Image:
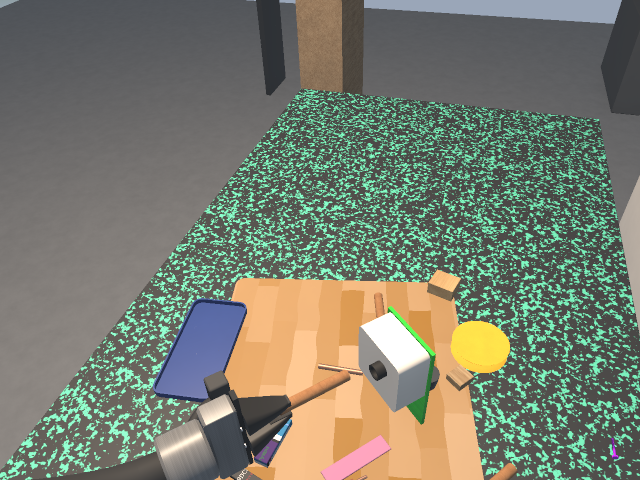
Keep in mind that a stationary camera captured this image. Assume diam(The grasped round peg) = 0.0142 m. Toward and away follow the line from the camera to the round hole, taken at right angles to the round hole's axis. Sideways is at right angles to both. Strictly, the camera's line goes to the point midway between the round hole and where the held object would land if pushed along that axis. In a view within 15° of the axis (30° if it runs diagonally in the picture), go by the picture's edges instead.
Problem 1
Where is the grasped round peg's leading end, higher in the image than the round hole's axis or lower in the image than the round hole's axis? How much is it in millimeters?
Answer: Higher, 12.0 mm
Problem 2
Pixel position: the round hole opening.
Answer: (373, 372)
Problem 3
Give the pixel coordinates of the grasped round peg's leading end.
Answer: (347, 374)
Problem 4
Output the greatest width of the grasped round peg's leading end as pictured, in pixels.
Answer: 12 px
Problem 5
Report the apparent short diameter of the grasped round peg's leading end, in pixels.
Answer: 4 px
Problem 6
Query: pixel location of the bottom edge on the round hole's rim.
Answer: (376, 378)
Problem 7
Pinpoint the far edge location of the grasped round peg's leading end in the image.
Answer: (345, 375)
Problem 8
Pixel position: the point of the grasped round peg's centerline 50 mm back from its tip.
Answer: (311, 393)
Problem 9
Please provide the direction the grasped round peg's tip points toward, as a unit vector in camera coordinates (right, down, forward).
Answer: [0.86, -0.34, 0.37]
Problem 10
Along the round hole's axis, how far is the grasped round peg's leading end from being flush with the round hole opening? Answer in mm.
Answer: 26.1 mm
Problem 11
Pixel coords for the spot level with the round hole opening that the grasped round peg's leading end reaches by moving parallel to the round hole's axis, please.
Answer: (365, 365)
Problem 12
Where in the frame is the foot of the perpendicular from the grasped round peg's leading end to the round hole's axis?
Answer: (355, 382)
